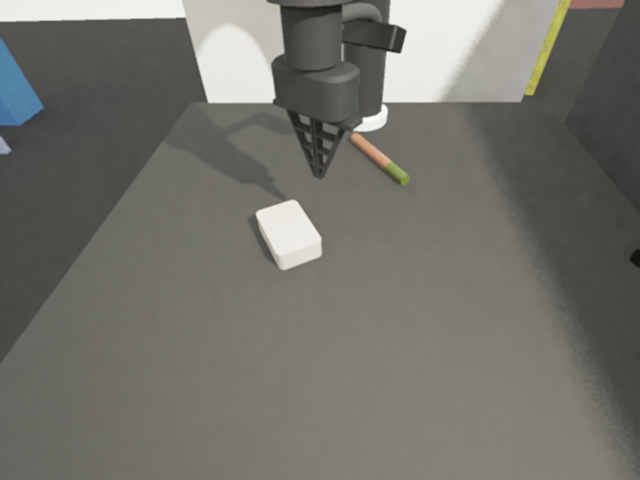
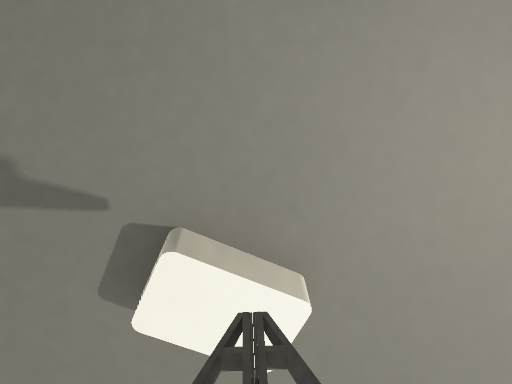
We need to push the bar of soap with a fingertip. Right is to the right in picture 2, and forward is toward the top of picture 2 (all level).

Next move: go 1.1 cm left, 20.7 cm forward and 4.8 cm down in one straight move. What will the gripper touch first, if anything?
Nothing
